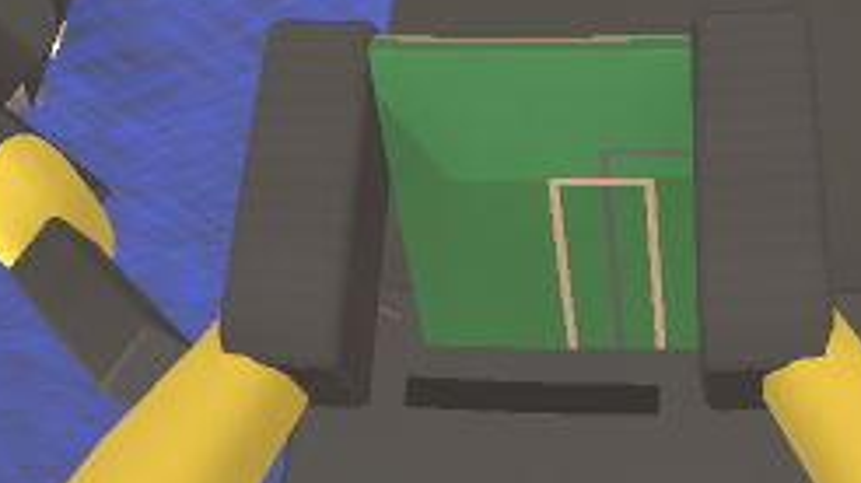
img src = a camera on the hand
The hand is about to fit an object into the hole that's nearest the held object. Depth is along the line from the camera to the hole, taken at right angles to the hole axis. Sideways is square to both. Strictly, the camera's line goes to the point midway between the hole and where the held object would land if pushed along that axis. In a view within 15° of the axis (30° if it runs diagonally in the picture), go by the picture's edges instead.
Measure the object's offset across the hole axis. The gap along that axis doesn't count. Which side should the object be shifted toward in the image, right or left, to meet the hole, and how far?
Left, 5 mm

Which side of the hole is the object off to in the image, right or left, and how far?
Right, 5 mm

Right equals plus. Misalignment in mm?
5 mm

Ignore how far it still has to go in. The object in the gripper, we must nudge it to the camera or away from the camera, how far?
Away from the camera, 3 mm.

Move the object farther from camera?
Yes

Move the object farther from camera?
Yes

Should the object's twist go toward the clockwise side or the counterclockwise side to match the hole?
clockwise

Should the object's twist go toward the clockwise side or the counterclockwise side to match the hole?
clockwise

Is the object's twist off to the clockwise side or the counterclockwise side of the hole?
counterclockwise

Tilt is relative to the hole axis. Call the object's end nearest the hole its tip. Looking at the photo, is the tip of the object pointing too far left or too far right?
It's pointing too far left.

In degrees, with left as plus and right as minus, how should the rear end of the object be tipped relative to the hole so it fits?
+8°

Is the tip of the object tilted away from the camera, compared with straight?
No

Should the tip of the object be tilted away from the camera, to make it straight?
Yes
